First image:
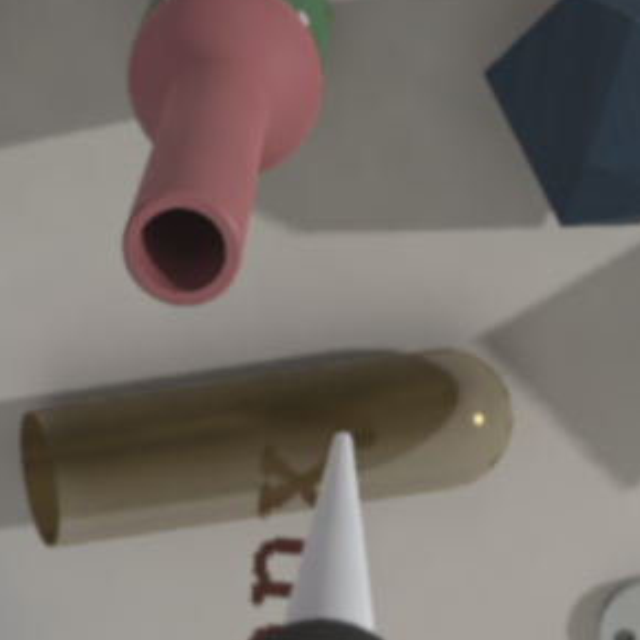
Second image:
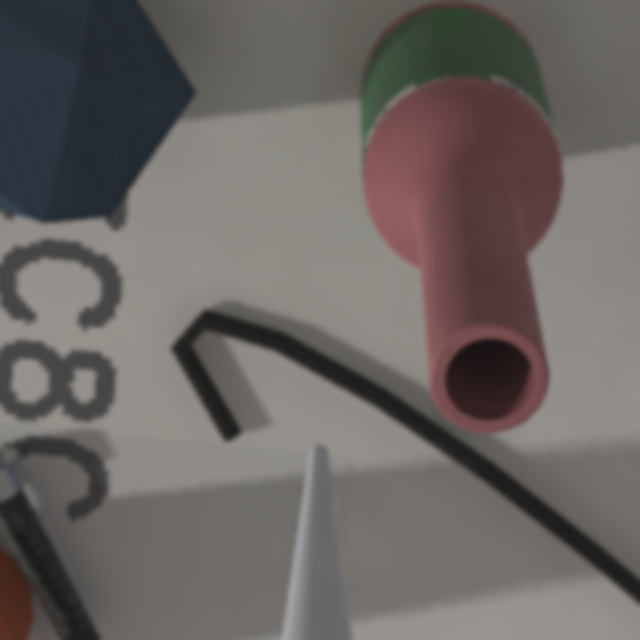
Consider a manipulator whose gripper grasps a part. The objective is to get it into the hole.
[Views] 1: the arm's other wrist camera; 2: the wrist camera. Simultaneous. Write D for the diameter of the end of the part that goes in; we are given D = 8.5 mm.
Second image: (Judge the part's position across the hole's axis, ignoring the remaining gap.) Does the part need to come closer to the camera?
No.
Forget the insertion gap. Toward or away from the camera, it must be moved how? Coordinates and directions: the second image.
Away from the camera
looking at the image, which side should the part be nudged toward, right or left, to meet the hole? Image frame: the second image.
right
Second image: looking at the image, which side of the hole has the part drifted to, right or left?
left
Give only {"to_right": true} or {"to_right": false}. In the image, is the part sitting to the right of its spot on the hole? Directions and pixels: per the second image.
{"to_right": false}
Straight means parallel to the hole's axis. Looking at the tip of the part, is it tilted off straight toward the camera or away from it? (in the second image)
Toward
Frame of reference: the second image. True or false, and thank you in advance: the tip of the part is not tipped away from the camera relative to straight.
True
